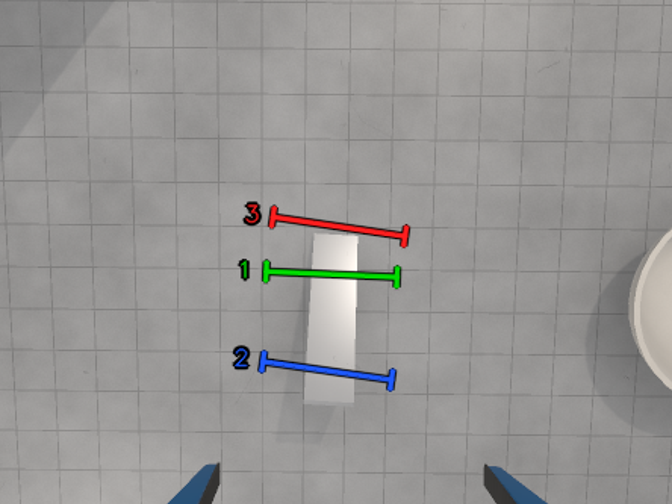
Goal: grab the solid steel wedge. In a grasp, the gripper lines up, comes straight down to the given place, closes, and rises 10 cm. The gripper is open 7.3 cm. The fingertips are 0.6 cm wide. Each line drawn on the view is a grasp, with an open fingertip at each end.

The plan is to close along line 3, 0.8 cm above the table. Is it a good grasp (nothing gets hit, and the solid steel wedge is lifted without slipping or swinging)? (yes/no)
no
